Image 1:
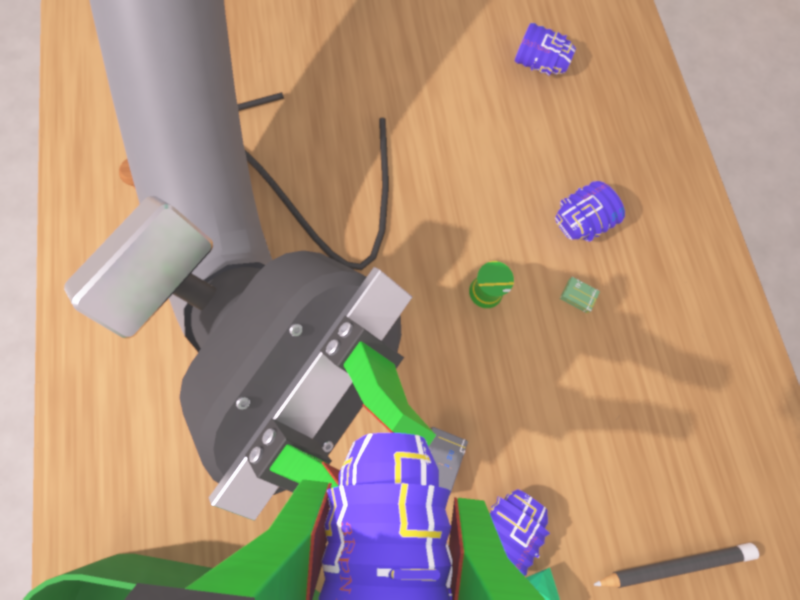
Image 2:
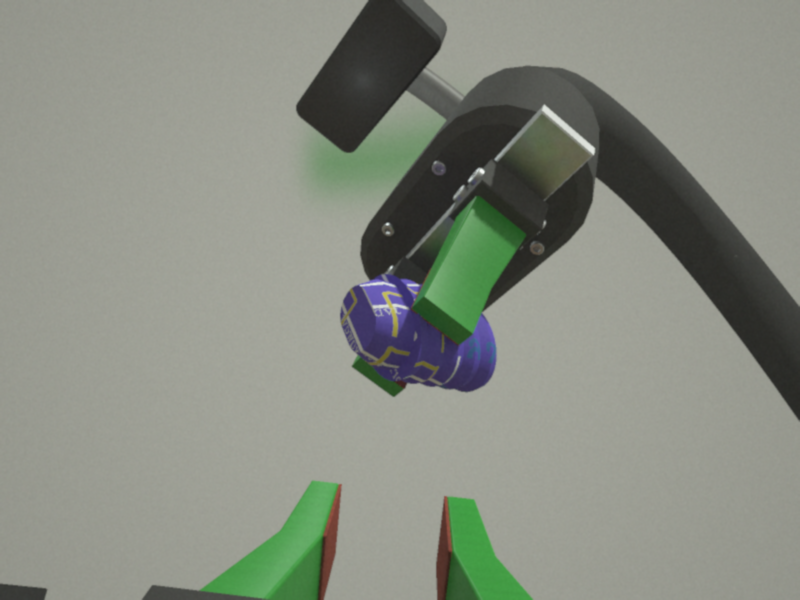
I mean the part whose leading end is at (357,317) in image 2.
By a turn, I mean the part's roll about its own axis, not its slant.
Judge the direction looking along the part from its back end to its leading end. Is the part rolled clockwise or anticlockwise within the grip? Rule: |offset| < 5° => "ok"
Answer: clockwise
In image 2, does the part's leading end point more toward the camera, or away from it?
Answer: toward
